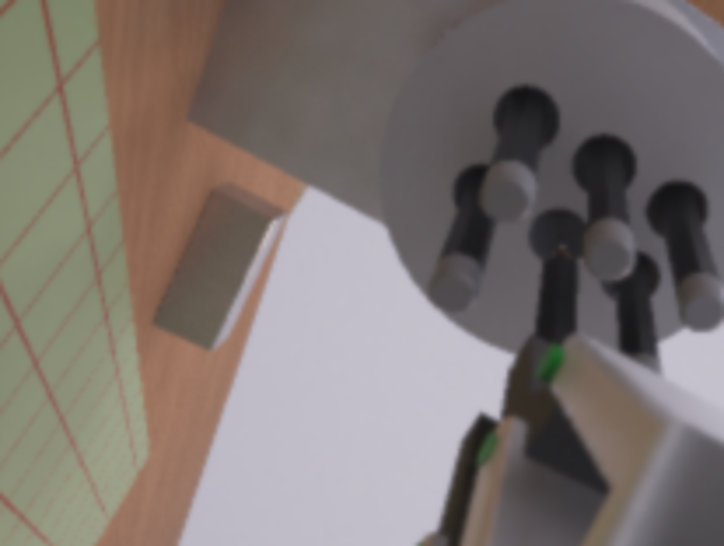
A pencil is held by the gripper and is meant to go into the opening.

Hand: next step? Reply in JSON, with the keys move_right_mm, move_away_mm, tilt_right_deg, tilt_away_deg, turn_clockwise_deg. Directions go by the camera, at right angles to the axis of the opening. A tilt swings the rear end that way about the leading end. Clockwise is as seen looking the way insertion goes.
{"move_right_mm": -0.9, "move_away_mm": 0.2, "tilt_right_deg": 0, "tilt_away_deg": 0, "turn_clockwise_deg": 0}
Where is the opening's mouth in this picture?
x=559, y=237
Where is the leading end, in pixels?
x=562, y=248
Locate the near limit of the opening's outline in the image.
x=561, y=208
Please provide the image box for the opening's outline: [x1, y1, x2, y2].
[528, 208, 590, 266]
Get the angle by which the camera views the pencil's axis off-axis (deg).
23
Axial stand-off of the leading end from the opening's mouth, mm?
7.1 mm
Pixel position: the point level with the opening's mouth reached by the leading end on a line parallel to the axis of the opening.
x=562, y=237
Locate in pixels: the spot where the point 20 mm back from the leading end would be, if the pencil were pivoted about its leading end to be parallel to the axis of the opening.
x=559, y=283
